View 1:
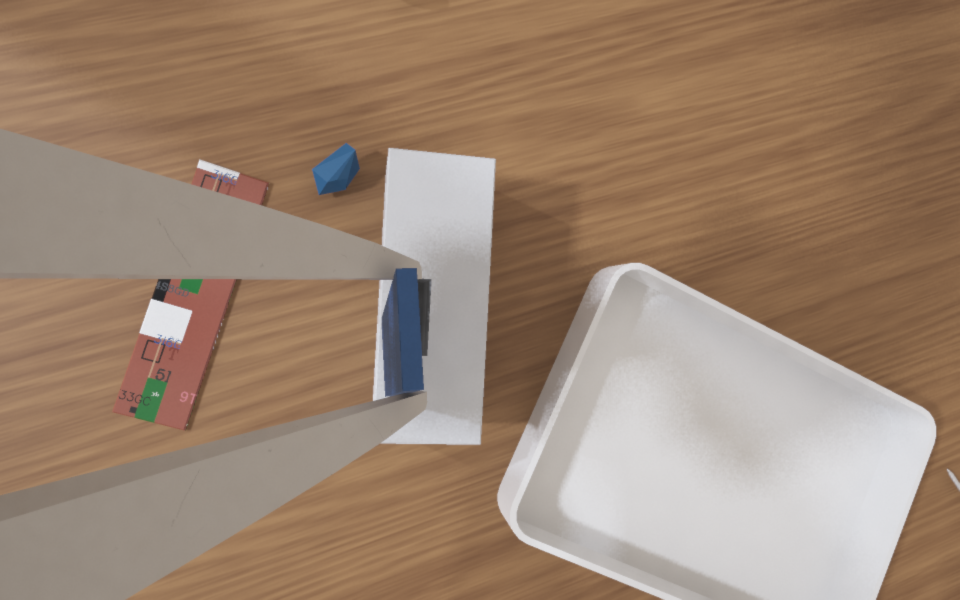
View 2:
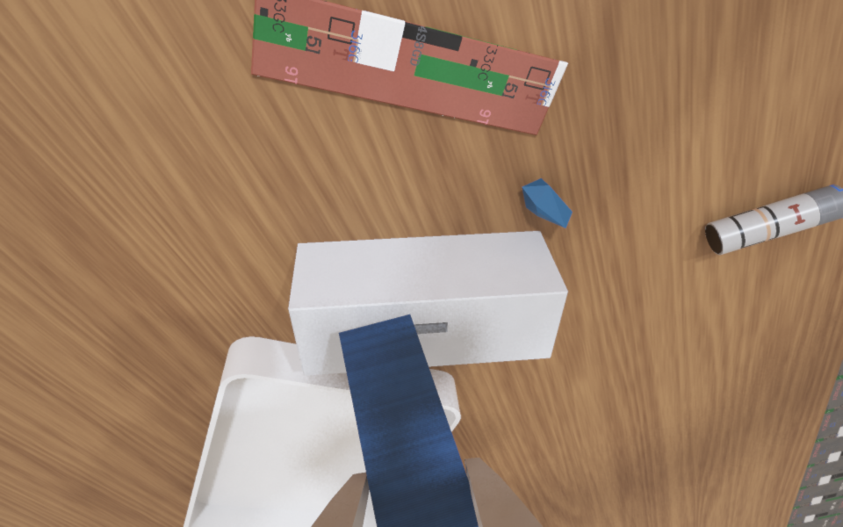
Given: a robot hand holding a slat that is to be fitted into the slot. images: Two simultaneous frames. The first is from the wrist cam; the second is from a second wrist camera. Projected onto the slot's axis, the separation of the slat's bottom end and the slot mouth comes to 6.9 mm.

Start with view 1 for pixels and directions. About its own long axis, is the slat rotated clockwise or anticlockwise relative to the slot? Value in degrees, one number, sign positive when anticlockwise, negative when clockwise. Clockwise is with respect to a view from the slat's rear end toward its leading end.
6

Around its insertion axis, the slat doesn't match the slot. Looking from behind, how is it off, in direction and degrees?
Counter-clockwise by 6°

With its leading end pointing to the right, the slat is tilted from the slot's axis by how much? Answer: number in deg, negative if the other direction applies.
-1

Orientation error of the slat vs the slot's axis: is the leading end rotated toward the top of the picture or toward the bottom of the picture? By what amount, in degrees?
10° down

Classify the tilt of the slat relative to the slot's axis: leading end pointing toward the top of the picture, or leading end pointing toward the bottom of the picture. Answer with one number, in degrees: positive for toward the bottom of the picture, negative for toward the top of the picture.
10

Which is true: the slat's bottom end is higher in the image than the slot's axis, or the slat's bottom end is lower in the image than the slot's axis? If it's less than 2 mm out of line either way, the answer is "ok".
lower
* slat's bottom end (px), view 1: (389, 357)
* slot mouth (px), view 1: (421, 317)
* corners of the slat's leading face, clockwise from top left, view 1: (381, 318), (394, 318), (398, 395), (384, 396)
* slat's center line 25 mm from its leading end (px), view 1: (394, 349)
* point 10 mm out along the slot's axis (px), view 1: (424, 317)
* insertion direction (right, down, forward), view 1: [-0.19, 0.01, 0.98]
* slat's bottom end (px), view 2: (375, 327)
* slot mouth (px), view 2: (412, 329)
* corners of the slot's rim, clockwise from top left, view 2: (376, 326), (447, 322), (447, 332), (377, 336)
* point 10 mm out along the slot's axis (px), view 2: (414, 350)
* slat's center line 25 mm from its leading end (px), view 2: (391, 385)
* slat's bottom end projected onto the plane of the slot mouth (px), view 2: (375, 312)
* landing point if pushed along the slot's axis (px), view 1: (389, 355)
